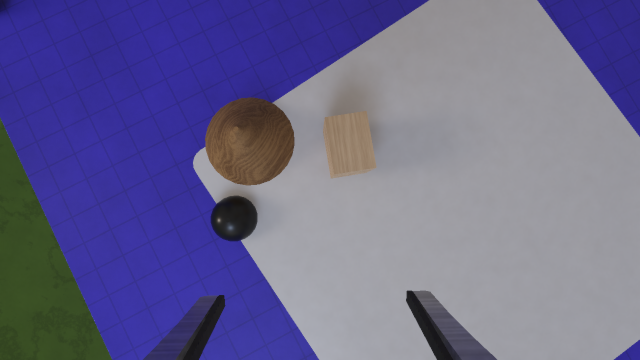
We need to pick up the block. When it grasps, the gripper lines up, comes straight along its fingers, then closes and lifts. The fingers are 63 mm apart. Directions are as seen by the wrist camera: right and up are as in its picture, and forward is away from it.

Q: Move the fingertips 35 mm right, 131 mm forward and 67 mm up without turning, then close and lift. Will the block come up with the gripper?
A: Yes.

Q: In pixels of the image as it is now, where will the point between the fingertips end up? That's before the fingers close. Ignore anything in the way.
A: (360, 148)

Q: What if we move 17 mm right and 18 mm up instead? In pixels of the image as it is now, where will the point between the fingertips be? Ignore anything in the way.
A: (364, 244)

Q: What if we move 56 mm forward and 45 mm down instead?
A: (317, 336)

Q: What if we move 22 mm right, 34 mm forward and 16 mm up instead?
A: (364, 233)

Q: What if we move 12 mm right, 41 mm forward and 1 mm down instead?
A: (341, 264)

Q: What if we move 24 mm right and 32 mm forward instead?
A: (368, 268)

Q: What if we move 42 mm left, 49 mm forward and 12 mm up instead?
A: (237, 234)

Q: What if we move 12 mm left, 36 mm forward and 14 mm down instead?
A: (291, 295)
